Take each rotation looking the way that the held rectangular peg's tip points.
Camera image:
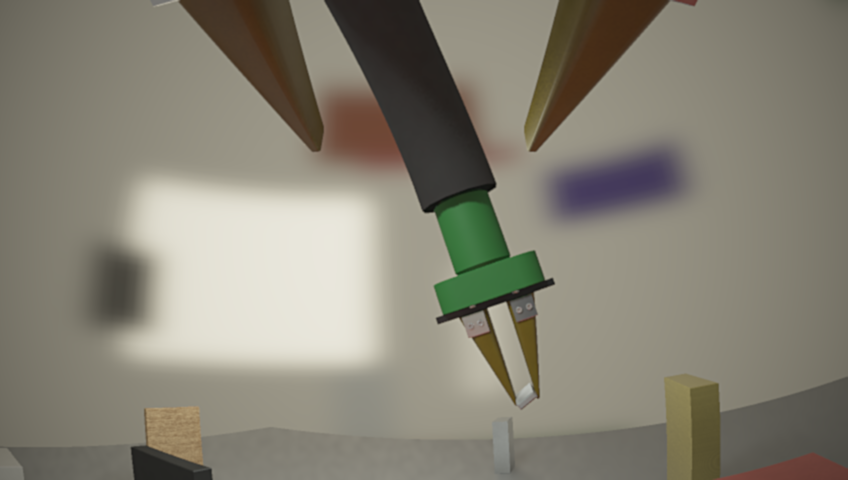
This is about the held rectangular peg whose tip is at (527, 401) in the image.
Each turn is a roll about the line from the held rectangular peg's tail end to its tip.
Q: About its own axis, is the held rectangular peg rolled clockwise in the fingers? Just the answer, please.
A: Yes

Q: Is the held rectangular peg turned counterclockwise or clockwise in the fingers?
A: Clockwise
